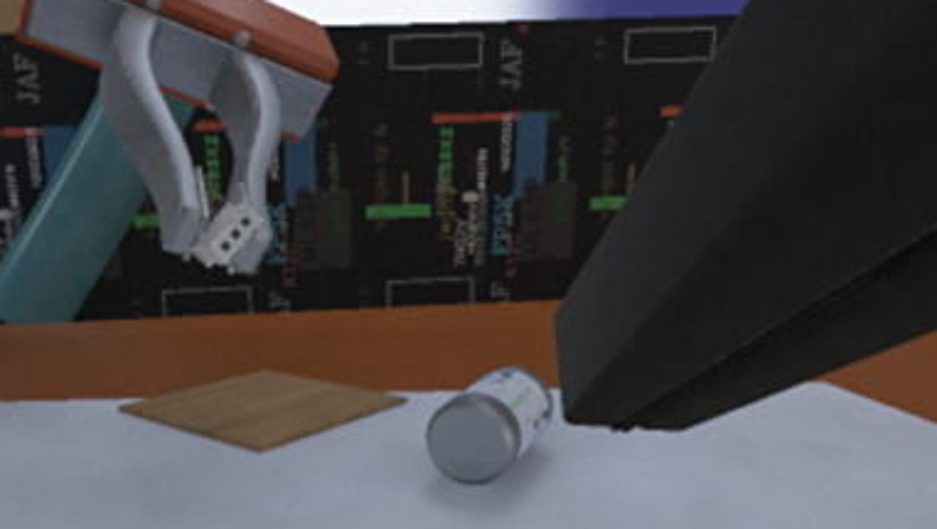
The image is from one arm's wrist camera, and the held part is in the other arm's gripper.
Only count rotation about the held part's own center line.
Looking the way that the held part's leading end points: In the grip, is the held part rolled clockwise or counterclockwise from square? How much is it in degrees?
Counterclockwise, 27°
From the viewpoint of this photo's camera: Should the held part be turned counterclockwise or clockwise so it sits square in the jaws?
Counterclockwise
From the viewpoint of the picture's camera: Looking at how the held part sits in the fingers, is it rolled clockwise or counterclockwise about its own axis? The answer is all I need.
Clockwise
